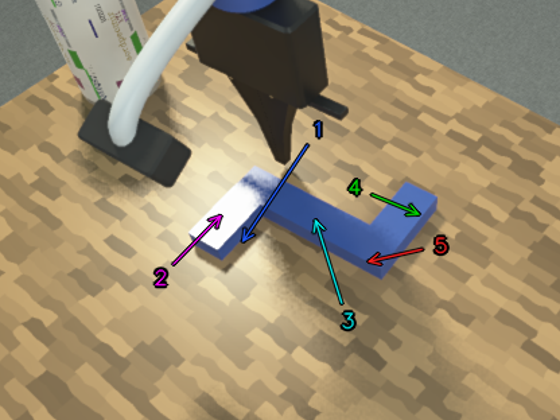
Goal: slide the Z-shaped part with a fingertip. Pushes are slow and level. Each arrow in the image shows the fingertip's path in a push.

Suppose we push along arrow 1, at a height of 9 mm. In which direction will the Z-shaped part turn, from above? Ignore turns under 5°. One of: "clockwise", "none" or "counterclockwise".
counterclockwise
